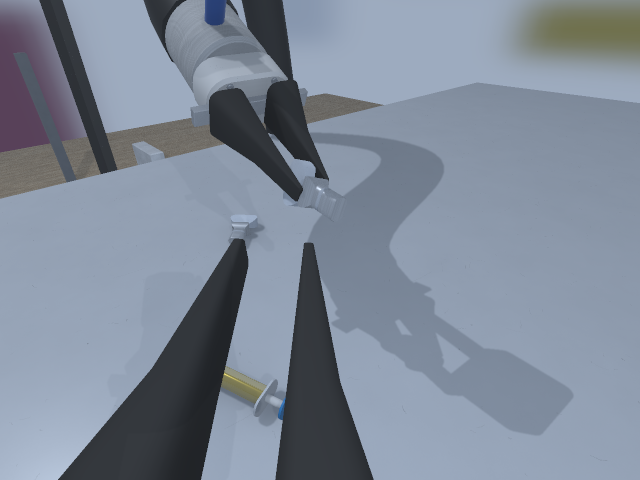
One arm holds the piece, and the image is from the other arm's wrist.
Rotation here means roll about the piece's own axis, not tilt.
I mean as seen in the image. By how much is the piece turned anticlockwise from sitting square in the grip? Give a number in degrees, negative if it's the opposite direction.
-23
